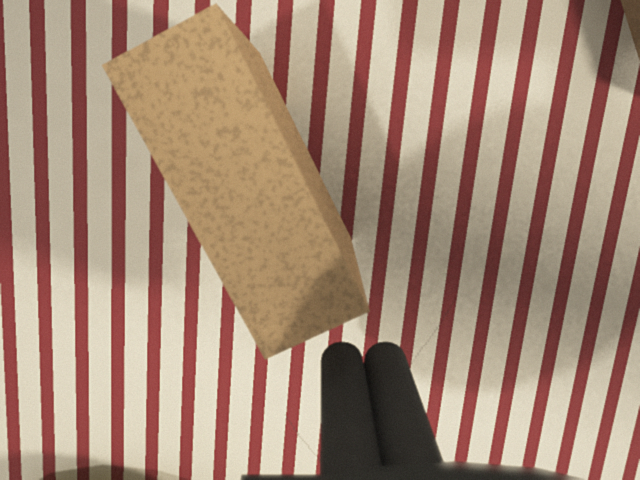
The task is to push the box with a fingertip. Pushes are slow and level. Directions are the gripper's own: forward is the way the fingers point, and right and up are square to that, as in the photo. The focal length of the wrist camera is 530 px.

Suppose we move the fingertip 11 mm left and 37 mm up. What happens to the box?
It slides, and turns counterclockwise by about 5° (seen from above).

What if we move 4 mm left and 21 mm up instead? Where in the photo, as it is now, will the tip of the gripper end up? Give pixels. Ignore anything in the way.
(349, 299)

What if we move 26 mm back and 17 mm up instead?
(374, 360)

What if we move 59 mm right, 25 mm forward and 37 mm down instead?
(548, 453)

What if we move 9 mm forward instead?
(359, 363)
